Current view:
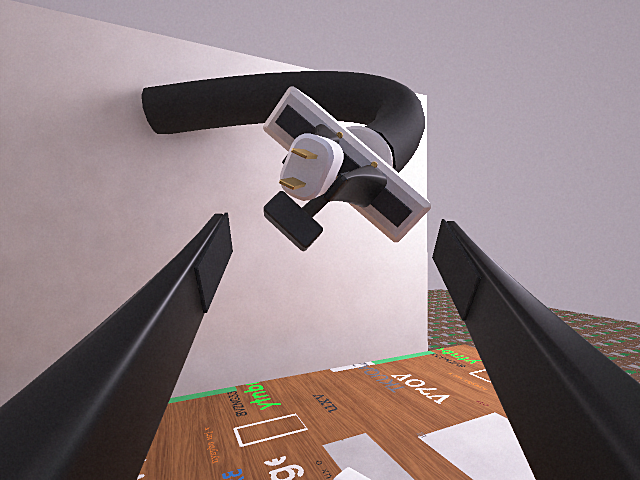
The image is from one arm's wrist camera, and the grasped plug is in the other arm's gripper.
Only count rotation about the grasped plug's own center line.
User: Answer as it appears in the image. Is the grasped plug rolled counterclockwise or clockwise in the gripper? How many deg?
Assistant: 15° counterclockwise

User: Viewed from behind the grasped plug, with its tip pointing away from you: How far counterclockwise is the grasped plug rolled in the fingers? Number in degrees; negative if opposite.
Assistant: -15

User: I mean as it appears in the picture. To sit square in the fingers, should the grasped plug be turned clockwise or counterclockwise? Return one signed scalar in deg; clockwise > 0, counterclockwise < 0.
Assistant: 15
